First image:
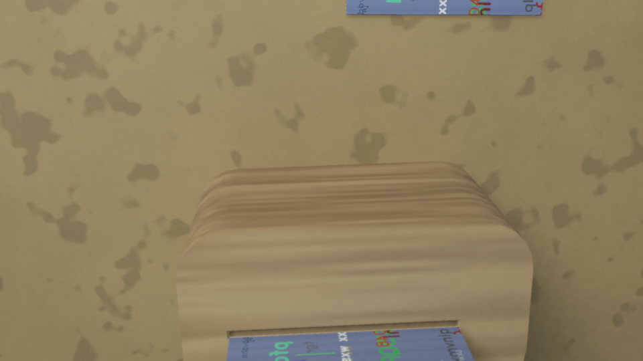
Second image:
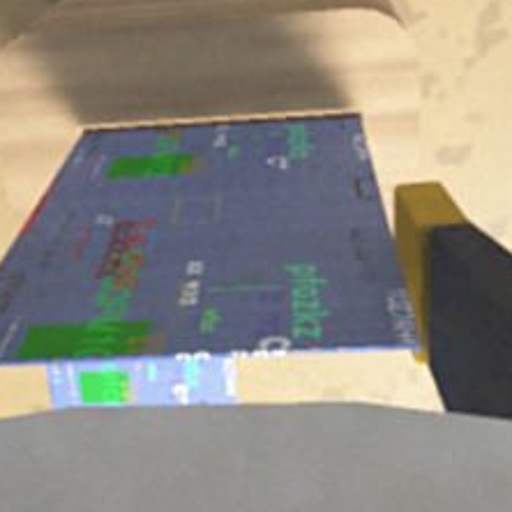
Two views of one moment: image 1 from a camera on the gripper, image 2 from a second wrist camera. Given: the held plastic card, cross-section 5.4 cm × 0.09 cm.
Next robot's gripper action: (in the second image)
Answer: It's lined up and straight, so push it straight in.
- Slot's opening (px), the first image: (344, 330)
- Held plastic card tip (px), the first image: (344, 333)
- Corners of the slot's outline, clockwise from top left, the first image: (233, 332), (454, 322), (454, 327), (233, 338)
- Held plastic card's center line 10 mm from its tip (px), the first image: (348, 357)
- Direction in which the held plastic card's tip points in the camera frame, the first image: [-0.06, -0.32, 0.95]
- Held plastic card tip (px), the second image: (219, 127)
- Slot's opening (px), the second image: (219, 124)
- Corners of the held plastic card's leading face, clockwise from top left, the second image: (88, 132), (353, 116), (353, 121), (89, 137)
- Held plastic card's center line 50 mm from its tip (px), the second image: (199, 229)
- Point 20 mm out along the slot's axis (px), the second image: (212, 157)
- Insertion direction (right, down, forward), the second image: [0.05, -0.47, 0.88]
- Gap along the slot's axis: 1.6 mm
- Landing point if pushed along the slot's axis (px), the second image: (220, 124)
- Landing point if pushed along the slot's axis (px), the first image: (344, 329)

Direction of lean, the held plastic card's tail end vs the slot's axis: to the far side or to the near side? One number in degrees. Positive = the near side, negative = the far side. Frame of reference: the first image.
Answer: 0

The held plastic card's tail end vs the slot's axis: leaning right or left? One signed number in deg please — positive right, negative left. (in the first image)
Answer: 0
